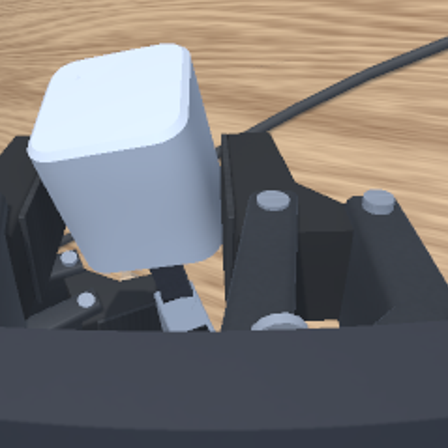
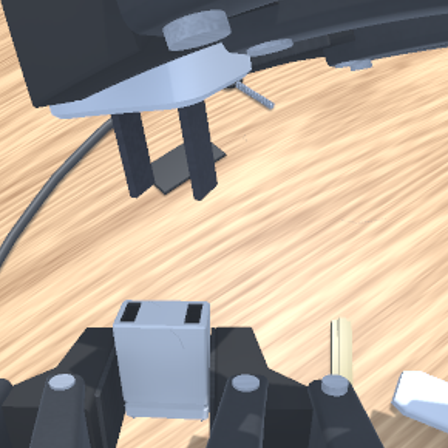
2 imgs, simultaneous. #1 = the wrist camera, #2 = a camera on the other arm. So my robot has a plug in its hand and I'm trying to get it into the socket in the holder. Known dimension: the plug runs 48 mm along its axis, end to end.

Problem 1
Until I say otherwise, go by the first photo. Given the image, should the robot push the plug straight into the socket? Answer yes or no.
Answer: No. Tilt the plug's rear end 8° right and 5° closer to the camera, pivoting on its tip. Turn it 21° counterclockwise, as seen from its rear end. Move the plug 0.0037 m farther from the camera. Then slide it straight in.

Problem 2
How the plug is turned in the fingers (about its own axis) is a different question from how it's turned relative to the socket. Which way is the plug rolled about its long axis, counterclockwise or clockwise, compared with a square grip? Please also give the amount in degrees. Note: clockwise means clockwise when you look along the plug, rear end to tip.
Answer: 1° clockwise
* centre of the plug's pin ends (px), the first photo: (179, 272)
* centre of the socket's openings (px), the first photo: (184, 313)
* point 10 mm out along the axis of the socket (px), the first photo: (181, 293)
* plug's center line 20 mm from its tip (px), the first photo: (154, 209)
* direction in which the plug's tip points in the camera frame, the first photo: [0.20, 0.72, 0.67]
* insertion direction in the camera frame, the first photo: [0.04, 0.68, 0.73]
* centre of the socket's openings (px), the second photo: (162, 312)
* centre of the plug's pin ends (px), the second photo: (173, 192)
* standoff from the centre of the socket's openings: 0.0249 m
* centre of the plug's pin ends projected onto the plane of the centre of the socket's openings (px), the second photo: (179, 314)
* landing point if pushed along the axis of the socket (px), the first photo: (188, 326)
